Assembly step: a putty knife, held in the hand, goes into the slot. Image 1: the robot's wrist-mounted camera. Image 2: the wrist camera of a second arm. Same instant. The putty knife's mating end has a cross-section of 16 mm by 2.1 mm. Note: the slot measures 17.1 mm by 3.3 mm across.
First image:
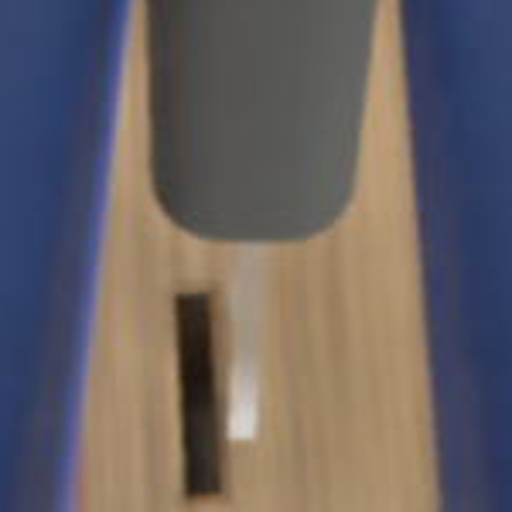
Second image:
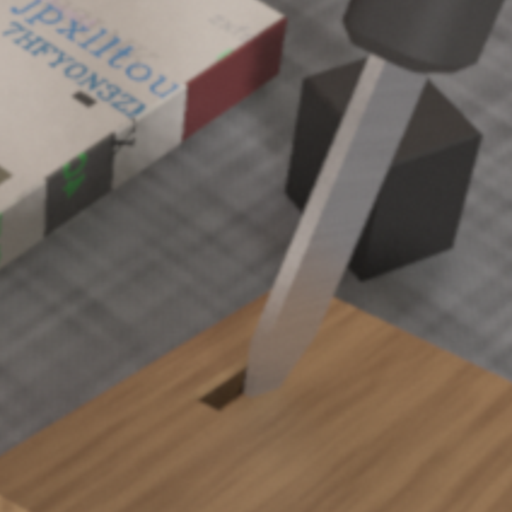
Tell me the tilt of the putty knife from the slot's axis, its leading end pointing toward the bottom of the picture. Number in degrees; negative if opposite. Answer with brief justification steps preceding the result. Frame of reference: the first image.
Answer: Leading end at (241, 379)
50 mm back along its center line: (254, 106)
If it were straight, that would be at (244, 187)
The difference has a component of 82.7 px toward the top of the picture
At about 14.01 px/mm, that's 82.7 / 14.01 = 5.9 mm
Its tail end leans asin(5.9 / 50) = 7° that way, so its leading end points toward the bottom of the picture
Answer: +7

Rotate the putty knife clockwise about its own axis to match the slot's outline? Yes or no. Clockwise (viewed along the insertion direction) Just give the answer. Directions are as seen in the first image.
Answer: no

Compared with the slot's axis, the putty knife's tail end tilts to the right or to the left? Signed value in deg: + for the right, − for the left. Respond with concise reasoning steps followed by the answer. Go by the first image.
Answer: Leading end at (241, 379)
50 mm back along its center line: (254, 106)
If it were straight, that would be at (244, 187)
The difference has a component of 8.8 px to the right
At about 14.2 px/mm, that's 8.8 / 14.2 = 0.6 mm
Its tail end leans asin(0.6 / 50) = 1° that way, so its leading end points to the left
Answer: +1

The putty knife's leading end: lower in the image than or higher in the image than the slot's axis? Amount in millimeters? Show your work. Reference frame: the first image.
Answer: Leading end at (241, 379), slot at (197, 389)
Gap along the axis ≈ 0.7 mm
Pushed straight in, it lands at (241, 381)
Its miss has a component of 8.3 px toward the top of the picture
Scale that way ≈ 11.91 px/mm
Offset = 8.3 / 11.91 = 0.7 mm
Answer: higher, 0.7 mm

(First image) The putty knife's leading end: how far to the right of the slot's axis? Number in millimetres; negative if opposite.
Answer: +3.9

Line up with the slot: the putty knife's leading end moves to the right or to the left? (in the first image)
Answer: left
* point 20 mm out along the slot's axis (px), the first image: (193, 324)
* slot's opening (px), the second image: (233, 383)
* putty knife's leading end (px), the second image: (261, 391)
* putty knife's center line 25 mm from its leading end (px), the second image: (333, 223)
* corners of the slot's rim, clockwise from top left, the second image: (196, 396), (249, 360), (270, 370), (217, 407)
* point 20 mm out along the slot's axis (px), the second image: (279, 252)
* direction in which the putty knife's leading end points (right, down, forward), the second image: [-0.32, 0.85, 0.43]
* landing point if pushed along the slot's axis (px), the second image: (260, 395)
